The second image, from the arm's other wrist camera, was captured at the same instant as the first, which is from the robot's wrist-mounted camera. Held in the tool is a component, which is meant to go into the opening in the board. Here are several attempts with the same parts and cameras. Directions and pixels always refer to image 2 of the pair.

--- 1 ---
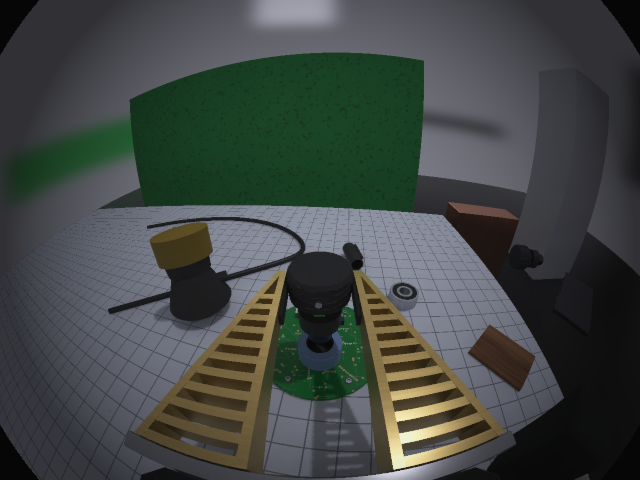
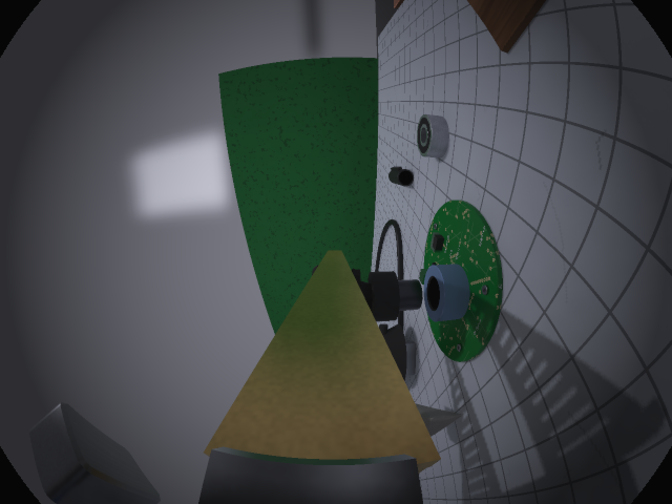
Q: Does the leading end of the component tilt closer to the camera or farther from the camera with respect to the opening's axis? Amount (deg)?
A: 0.0°
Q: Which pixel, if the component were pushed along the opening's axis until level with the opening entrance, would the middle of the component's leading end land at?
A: (432, 293)
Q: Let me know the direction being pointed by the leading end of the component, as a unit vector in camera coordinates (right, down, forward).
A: [1.00, -0.02, -0.01]

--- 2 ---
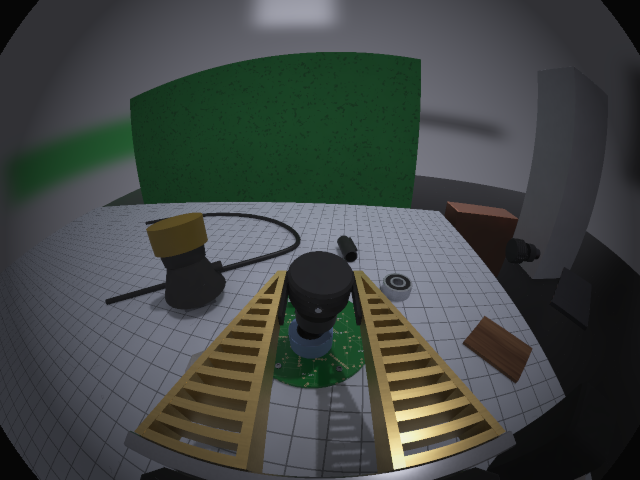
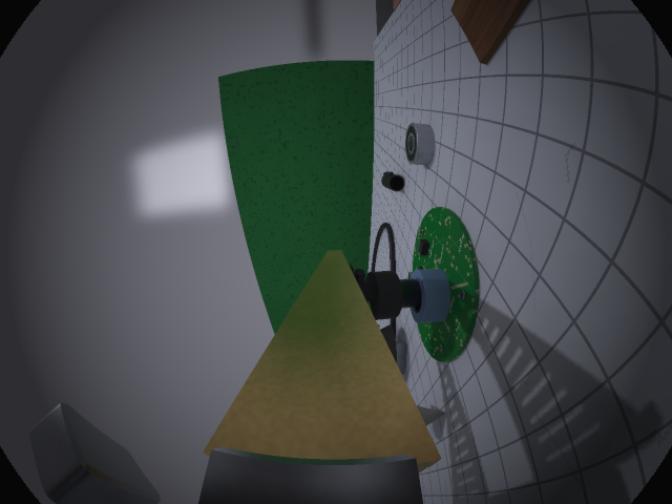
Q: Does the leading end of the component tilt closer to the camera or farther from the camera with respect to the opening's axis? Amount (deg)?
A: farther, 9.8°
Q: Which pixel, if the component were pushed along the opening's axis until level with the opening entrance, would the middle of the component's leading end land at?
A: (416, 292)
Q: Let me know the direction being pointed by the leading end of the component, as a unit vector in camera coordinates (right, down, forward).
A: [0.99, -0.02, 0.16]
